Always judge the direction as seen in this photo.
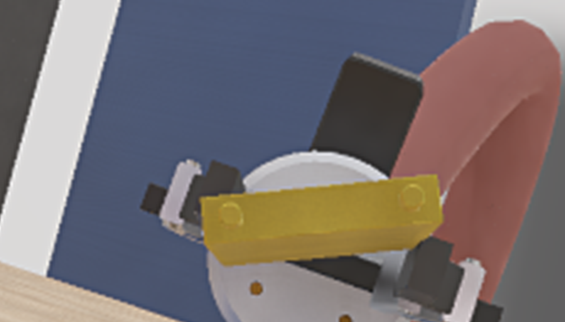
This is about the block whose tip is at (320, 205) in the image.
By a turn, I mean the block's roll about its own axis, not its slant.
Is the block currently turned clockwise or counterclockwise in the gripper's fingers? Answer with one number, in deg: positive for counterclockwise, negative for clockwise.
25.3
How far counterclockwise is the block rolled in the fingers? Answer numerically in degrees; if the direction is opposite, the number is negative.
25.3
